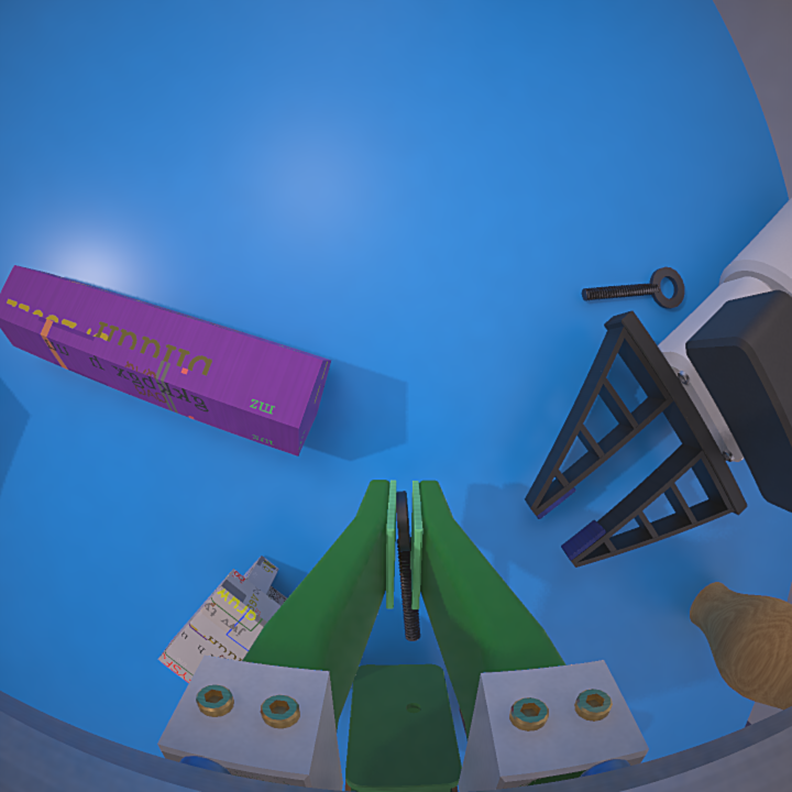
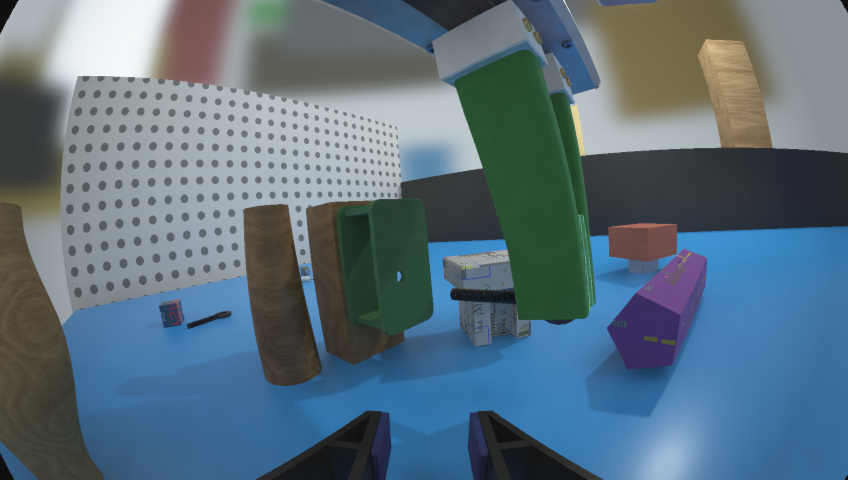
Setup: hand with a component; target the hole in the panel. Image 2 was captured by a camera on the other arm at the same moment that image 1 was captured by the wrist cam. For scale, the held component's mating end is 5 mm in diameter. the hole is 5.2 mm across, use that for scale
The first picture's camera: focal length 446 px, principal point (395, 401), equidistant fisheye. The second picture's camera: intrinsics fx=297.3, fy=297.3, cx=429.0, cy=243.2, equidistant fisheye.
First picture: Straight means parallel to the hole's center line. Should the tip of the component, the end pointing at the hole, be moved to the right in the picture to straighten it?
No
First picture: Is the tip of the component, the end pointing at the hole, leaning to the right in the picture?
Yes
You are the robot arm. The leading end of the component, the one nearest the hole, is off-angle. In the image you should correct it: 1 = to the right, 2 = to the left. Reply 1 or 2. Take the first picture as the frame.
2
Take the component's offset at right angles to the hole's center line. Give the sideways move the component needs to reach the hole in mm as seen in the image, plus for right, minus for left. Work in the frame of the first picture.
+1.1 mm
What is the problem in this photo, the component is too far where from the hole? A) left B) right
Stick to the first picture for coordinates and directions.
A
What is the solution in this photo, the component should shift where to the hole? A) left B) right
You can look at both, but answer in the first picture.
B
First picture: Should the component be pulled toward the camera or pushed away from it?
pulled
